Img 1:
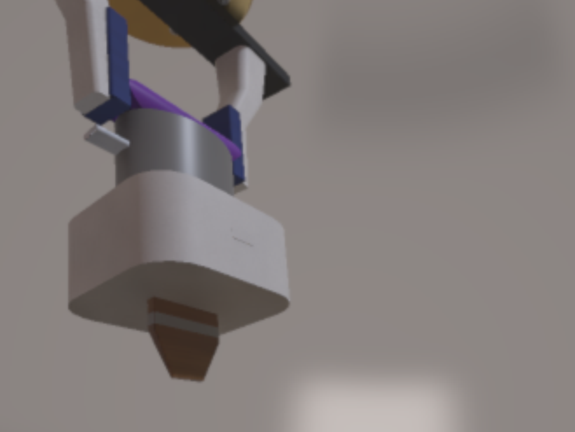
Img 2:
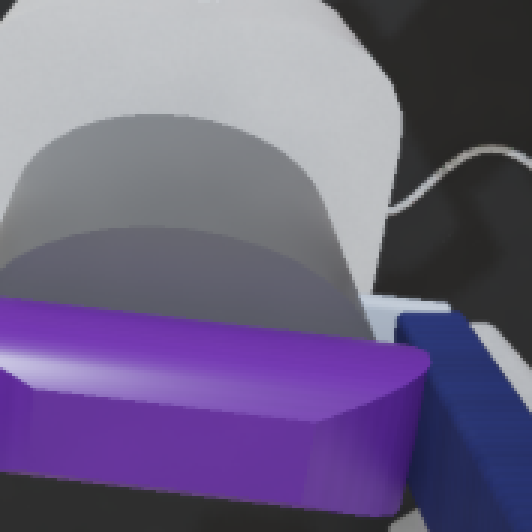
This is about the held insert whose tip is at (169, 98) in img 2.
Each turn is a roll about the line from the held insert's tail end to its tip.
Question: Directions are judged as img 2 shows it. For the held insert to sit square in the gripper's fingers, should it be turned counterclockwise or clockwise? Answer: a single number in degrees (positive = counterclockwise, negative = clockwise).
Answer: +6
